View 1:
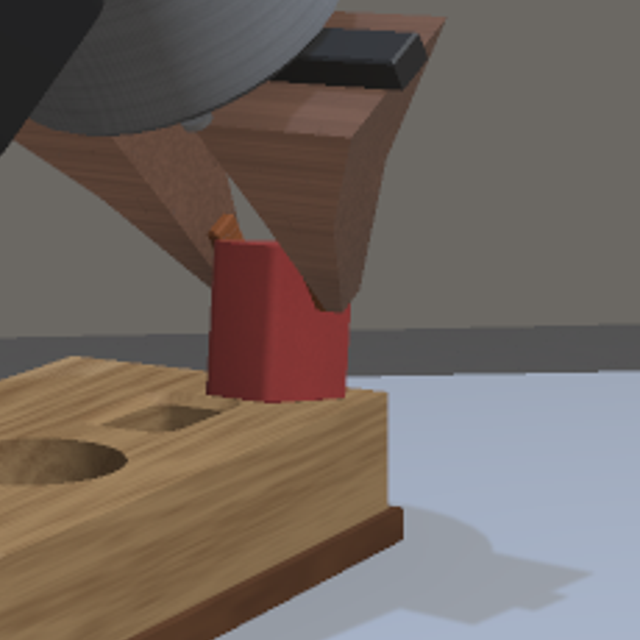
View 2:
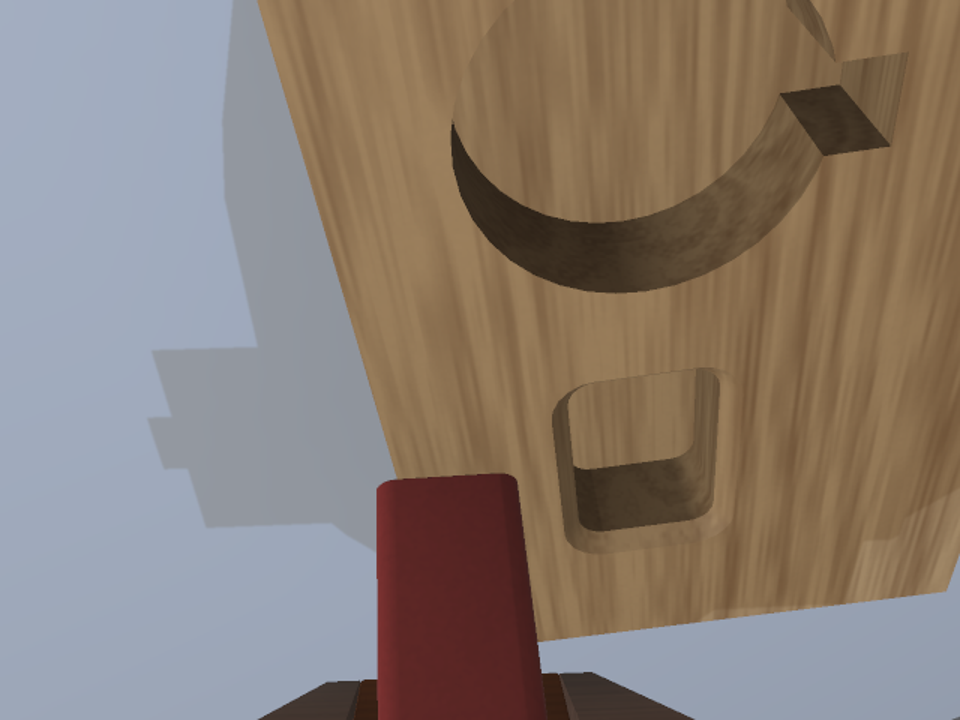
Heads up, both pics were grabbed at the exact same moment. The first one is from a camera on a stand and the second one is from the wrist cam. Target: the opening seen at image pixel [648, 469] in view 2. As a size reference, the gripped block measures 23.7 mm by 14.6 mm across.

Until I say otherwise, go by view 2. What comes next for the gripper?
Swing the gripped block's back end 8.4° nearer to the camera, pivoting on its leading end. Roll it 7.7° anticlockwise, as seen from its back end. Move the gripped block 23.4 mm to the right. Then slide it straight in.
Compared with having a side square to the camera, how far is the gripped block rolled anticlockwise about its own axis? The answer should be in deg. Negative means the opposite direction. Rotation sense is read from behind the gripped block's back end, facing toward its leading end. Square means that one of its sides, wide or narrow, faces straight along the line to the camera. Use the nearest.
-1.0
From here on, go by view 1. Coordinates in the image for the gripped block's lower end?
(276, 396)
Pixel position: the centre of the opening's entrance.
(160, 411)
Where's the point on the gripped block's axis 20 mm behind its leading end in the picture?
(282, 283)
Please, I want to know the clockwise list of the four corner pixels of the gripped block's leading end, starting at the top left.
(200, 394), (282, 389), (350, 398), (269, 403)
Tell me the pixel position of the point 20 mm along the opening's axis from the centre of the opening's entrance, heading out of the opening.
(158, 303)
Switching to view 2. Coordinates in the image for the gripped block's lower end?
(448, 534)
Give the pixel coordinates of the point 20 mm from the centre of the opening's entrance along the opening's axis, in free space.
(688, 622)
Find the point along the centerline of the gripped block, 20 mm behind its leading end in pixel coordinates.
(460, 715)
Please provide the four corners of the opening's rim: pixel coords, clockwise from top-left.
(568, 399), (726, 378), (716, 530), (582, 547)
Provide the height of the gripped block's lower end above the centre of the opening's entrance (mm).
5.2 mm
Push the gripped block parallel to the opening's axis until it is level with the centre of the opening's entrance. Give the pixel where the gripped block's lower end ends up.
(447, 498)
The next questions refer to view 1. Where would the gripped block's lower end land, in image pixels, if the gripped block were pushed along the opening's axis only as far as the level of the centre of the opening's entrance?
(276, 425)
